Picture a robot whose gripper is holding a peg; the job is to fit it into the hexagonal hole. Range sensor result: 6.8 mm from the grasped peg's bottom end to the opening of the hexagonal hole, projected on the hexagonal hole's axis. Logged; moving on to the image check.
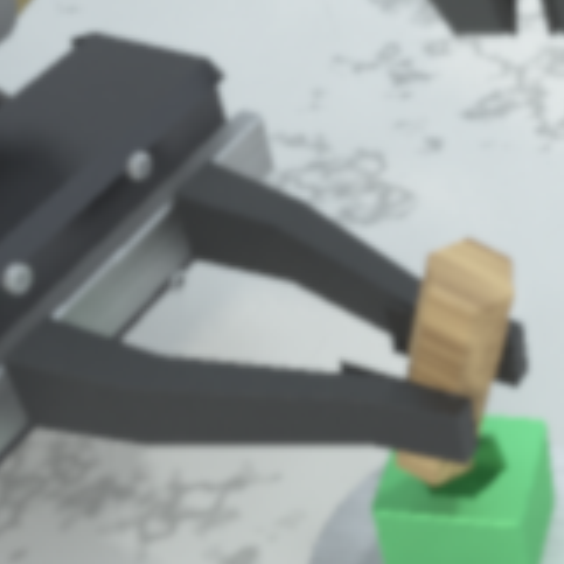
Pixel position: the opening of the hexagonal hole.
x=460, y=463
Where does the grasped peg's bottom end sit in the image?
x=433, y=448
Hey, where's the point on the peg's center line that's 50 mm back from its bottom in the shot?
x=468, y=285
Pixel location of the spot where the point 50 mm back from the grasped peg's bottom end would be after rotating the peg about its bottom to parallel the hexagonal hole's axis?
x=394, y=246
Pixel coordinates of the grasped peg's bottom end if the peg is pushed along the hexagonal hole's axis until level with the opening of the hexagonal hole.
x=437, y=472
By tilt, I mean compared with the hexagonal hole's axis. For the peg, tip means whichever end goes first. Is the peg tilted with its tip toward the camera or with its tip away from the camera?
It's tilted 12° with its tip away from the camera.
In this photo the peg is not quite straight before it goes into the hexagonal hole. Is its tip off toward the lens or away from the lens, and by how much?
Away from the lens, 12°
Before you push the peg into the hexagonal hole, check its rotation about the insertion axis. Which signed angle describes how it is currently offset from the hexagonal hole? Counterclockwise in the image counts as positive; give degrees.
-15°
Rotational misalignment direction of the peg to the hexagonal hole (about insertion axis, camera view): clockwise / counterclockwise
clockwise
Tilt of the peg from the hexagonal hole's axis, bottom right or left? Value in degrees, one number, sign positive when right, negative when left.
-12
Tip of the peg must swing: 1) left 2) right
2
